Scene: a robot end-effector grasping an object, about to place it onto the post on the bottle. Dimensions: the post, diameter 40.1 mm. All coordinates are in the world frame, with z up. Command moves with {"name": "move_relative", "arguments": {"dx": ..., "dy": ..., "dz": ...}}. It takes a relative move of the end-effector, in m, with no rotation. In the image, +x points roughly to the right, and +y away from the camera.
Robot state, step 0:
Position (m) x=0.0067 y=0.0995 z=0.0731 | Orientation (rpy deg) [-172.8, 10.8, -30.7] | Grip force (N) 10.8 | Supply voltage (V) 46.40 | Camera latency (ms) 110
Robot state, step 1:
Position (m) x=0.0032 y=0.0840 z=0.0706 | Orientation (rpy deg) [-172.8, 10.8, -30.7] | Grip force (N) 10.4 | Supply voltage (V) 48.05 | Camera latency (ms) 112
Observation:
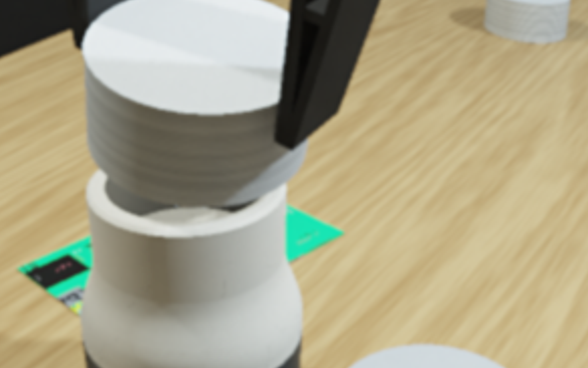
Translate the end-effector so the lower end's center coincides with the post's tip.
{"name": "move_relative", "arguments": {"dx": -0.0022, "dy": -0.0034, "dz": -0.0085}}
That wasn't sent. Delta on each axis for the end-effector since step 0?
x=-0.0035 y=-0.0155 z=-0.0025
